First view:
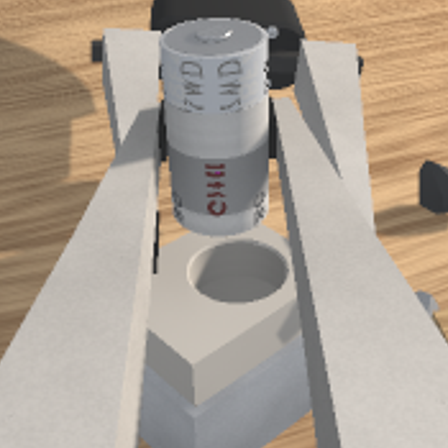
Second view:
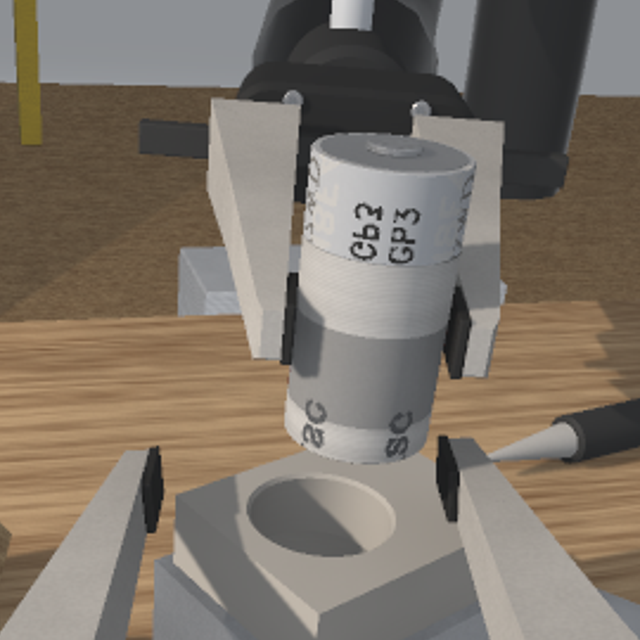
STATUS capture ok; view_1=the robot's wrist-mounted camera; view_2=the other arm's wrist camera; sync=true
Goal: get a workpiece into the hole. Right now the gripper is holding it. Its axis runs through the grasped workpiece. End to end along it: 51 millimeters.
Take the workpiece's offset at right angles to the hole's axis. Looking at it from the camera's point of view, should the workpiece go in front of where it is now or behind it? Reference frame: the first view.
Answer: front
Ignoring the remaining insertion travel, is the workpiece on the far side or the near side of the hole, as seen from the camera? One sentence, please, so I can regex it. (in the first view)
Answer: It is on the far side.
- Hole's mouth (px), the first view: (237, 269)
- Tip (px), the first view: (220, 208)
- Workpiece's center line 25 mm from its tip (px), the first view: (217, 127)
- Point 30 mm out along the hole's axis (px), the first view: (235, 180)
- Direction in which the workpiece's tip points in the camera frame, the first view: [0.06, 0.89, 0.45]
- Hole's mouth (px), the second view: (321, 512)
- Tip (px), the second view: (355, 429)
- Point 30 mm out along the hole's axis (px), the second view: (338, 372)
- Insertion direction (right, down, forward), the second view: [-0.07, 0.86, 0.50]
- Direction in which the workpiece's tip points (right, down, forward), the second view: [-0.08, 0.86, 0.50]
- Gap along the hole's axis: 0.020 m
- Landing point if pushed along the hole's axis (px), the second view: (343, 519)
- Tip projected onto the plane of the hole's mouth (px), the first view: (222, 265)
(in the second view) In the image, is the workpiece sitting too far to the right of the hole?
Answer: Yes
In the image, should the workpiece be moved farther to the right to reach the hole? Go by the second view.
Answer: No
